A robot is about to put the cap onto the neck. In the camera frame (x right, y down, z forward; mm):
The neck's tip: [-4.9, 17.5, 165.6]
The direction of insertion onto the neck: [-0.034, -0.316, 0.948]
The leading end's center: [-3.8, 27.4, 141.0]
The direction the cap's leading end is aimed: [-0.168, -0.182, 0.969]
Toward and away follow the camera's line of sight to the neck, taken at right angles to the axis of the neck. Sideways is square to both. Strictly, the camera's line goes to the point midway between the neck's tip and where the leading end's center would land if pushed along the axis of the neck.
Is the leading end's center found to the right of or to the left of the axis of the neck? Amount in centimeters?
Right, 0.02 cm

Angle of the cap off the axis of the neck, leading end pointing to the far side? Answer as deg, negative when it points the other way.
8

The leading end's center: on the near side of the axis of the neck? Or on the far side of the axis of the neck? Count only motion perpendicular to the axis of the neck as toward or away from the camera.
Far side

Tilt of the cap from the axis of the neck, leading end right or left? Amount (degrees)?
Left, 8°
